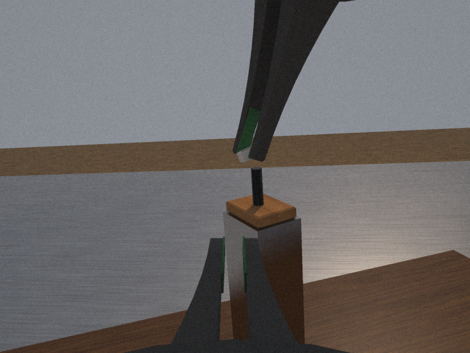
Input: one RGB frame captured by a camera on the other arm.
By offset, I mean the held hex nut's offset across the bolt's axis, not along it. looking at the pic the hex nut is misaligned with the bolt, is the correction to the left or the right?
to the right

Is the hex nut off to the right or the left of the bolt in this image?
The left

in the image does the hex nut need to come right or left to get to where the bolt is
right

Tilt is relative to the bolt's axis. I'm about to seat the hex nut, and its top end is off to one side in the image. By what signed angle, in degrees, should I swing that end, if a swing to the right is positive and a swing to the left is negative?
18.8°

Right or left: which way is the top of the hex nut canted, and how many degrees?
Left, 18.8 degrees

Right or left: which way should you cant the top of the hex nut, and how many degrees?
Right, 18.8 degrees
